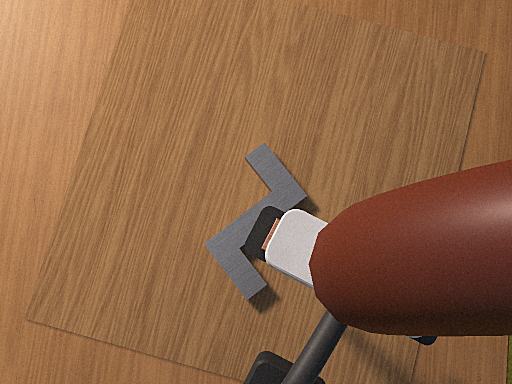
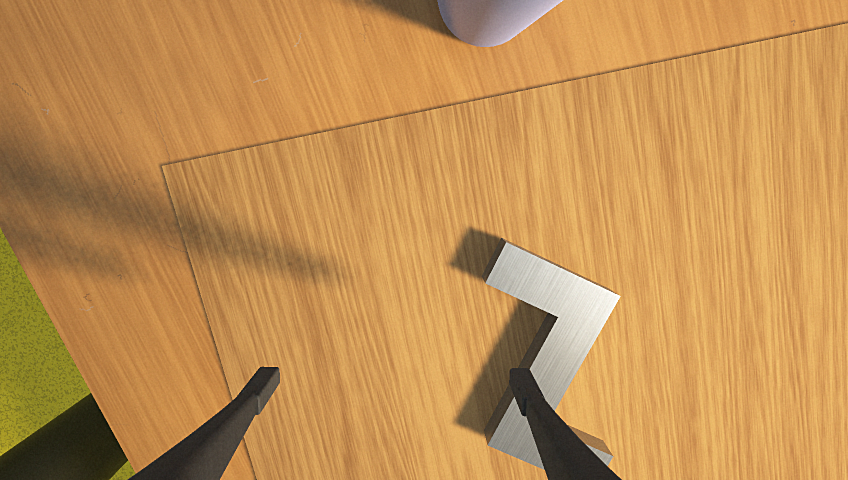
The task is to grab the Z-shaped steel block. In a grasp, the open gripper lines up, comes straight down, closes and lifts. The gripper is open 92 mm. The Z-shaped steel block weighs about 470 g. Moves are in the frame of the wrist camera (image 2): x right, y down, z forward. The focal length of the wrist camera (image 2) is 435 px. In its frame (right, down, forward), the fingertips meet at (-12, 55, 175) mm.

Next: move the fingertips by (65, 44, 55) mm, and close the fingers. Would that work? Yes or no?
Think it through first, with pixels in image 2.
Open fingertips: (437, 425) and (610, 426)
Their height above the table: 16 mm
Way in: clear.
Between the pads: nothing. They close 2 mm short of it.
Answer: No
